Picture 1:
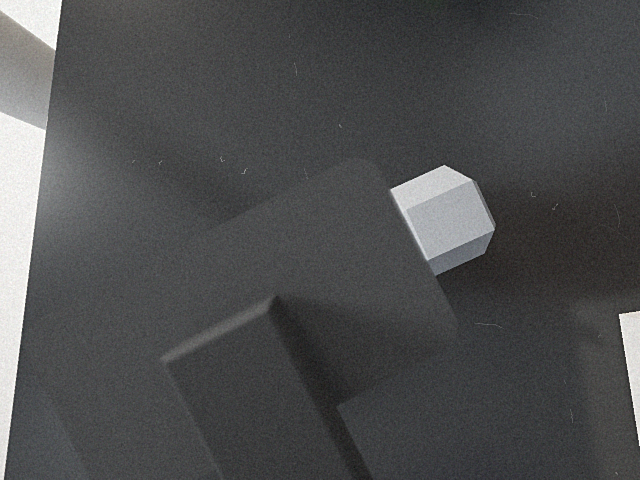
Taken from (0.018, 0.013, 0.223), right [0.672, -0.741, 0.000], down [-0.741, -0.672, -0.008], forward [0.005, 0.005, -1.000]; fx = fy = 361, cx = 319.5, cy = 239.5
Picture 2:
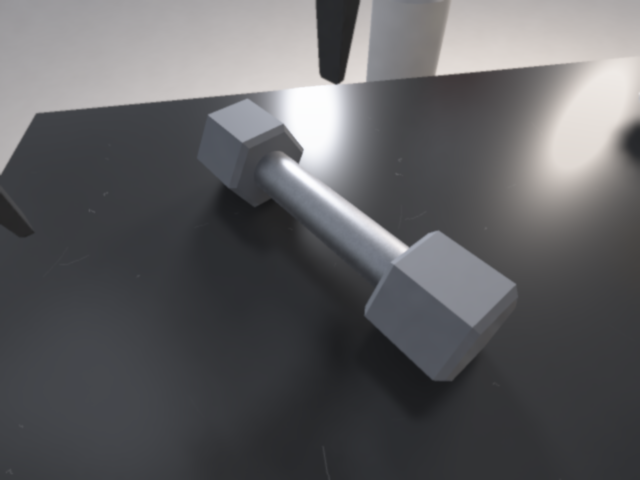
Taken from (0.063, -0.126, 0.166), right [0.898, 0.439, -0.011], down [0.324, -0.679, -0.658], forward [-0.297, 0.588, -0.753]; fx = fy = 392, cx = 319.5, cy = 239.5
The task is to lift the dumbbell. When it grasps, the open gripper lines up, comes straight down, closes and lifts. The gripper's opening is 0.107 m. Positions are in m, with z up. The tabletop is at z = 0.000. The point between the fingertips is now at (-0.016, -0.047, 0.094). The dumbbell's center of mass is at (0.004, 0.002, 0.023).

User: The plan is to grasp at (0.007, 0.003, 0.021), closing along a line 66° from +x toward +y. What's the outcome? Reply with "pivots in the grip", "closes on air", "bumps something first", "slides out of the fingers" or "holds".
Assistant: holds
